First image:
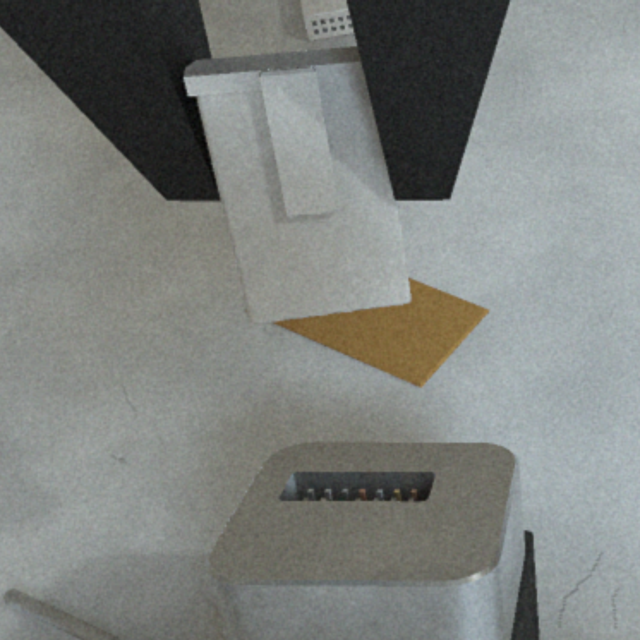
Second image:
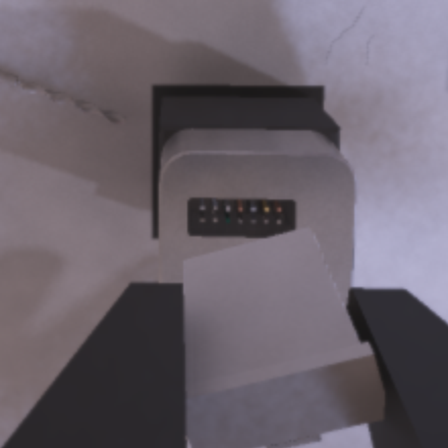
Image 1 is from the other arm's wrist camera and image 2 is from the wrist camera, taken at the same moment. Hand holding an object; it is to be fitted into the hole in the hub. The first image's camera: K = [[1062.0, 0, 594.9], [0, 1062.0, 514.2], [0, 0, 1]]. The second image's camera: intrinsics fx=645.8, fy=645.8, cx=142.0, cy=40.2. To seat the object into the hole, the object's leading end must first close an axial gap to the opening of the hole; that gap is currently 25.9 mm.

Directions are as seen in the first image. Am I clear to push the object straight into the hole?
No. Tilt the object's tail end 3° away from the camera, pivoting on its leading end. Twist it 18° clockwise, as seen from its tail end. Move the object 3.7 mm towards the camera. Then push it straight in.
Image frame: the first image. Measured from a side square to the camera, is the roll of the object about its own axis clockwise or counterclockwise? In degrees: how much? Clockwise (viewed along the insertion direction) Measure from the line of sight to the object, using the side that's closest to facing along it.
0°
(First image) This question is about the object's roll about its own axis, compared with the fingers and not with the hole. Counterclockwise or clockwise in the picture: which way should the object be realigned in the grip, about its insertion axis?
clockwise
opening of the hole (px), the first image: [358, 486]
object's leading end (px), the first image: [330, 302]
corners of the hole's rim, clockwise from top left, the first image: [293, 471], [437, 472], [427, 501], [277, 500]
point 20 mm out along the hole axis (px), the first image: [336, 355]
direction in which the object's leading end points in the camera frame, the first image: [0.03, 0.81, 0.59]
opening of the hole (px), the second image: [241, 218]
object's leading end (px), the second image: [252, 264]
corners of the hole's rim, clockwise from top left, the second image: [187, 197], [296, 199], [295, 238], [187, 236]
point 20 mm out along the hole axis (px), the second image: [253, 267]
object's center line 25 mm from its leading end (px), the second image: [275, 377]
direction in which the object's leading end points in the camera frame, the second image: [0.06, -0.19, 0.98]
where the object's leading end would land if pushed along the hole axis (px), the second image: [237, 200]
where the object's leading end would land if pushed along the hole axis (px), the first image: [358, 473]
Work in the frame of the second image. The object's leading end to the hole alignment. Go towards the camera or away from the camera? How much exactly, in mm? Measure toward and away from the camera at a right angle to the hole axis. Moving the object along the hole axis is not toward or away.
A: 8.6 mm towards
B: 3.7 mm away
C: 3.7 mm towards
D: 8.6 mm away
B
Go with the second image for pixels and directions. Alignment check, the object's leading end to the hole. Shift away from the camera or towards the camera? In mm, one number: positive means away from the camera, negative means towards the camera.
3.7
